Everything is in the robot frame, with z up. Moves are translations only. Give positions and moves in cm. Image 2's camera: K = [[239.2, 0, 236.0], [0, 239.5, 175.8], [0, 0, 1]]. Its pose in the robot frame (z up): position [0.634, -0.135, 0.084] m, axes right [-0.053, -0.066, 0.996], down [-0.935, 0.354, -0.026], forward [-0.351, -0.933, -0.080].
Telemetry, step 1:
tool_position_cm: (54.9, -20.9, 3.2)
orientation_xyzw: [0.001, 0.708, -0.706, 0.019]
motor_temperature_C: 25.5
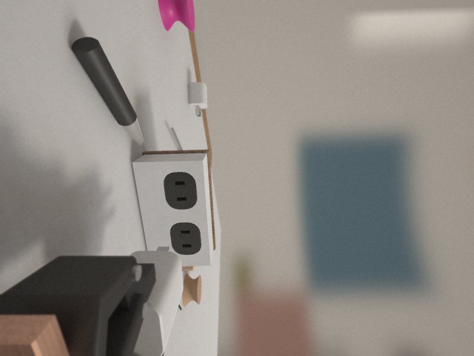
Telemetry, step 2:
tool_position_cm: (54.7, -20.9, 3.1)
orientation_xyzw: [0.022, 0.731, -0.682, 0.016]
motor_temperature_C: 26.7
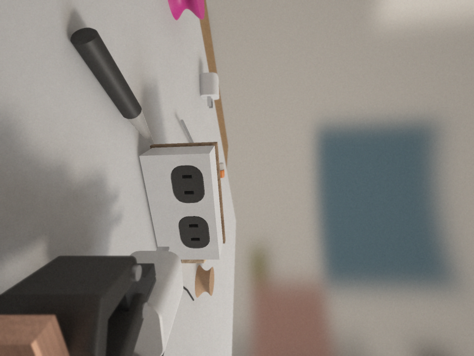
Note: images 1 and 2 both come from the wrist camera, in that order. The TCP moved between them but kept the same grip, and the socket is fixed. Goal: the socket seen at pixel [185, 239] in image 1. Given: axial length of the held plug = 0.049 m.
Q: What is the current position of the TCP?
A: (54.7, -20.9, 3.1)

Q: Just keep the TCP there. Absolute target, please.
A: (54.7, -20.9, 3.1)

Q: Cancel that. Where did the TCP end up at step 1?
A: (54.9, -20.9, 3.2)
